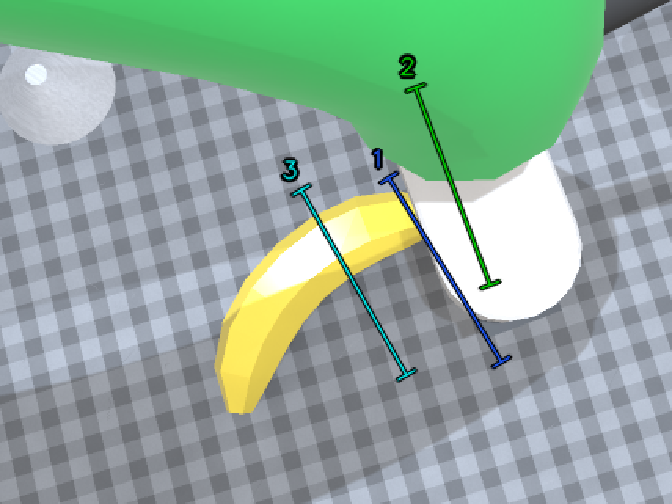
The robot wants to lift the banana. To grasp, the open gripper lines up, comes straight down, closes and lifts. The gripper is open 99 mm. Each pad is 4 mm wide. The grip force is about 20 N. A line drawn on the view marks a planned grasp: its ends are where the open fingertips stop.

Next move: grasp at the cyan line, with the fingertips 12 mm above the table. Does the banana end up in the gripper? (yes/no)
yes
